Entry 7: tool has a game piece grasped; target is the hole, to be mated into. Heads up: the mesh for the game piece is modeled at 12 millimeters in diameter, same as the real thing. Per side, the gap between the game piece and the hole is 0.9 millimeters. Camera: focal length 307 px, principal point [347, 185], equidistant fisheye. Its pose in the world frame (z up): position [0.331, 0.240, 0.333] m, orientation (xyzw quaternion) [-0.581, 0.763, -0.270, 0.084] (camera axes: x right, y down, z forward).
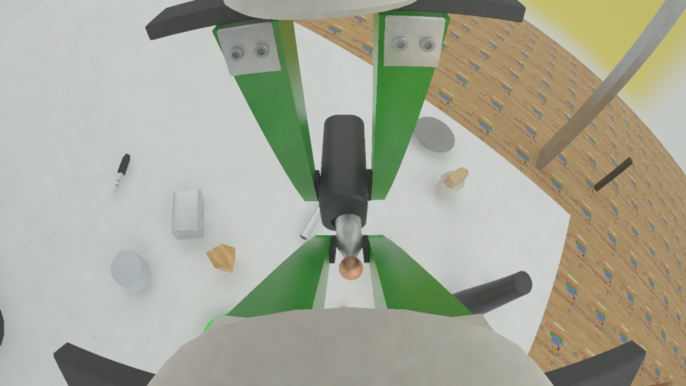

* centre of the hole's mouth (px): [344, 222]
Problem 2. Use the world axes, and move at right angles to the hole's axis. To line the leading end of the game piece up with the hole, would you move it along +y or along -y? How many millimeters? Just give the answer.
0.6 mm +y
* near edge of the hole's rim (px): [344, 216]
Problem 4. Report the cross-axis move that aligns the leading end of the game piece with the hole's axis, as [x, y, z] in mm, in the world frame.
[-0.2, 0.6, -7.7]
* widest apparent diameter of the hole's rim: 27 px
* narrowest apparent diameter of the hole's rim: 13 px
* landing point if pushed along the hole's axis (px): [348, 215]
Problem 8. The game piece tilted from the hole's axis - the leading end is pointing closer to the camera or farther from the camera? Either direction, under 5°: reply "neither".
neither
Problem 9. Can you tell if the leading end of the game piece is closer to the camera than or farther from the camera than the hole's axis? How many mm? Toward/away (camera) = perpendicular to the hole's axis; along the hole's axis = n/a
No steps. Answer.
7.5 mm closer
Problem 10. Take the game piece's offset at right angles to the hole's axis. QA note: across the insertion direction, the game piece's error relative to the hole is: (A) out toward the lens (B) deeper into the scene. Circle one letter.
A
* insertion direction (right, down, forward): [0.00, -0.82, 0.57]
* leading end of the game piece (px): [348, 219]
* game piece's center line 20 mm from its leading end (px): [350, 258]
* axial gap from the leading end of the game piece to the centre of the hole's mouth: 2.3 mm
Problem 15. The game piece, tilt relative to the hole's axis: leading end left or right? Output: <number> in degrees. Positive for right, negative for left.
-3
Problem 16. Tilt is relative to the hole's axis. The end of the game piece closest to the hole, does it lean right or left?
It leans left.
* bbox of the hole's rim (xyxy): [330, 216, 357, 228]
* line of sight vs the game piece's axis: 60°
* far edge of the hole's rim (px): [344, 228]
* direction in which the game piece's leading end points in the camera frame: [-0.05, -0.80, 0.59]
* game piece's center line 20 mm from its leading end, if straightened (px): [348, 258]
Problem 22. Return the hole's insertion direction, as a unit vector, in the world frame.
[0.94, -0.32, -0.06]
